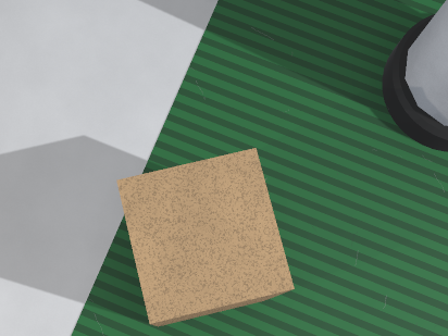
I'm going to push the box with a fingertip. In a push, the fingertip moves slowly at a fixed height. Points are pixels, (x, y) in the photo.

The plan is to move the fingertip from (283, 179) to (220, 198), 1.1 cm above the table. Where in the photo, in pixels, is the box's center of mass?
(200, 248)

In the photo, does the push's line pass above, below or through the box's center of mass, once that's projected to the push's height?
Above it

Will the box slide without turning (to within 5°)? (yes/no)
no
